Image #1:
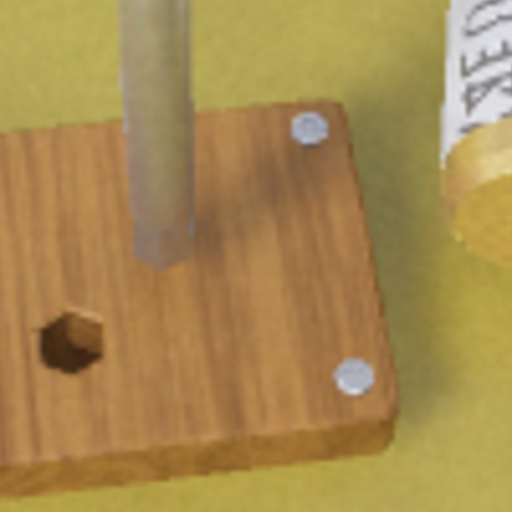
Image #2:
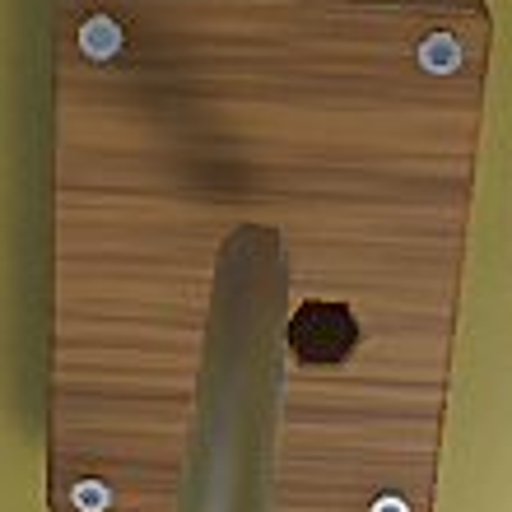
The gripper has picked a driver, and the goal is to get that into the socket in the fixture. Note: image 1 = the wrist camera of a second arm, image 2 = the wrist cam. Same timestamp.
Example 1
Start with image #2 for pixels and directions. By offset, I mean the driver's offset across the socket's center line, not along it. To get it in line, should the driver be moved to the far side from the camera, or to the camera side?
To the far side from the camera, 13.5 mm.
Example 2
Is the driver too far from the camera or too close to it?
Too close to the camera, by 13.5 mm.
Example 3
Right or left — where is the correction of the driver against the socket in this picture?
Right
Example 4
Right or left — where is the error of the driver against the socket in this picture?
Left
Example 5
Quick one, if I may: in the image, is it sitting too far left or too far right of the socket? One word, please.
left
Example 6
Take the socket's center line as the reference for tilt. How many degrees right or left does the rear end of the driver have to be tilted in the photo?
3° right.
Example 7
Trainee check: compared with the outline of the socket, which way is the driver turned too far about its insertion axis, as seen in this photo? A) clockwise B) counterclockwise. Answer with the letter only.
A
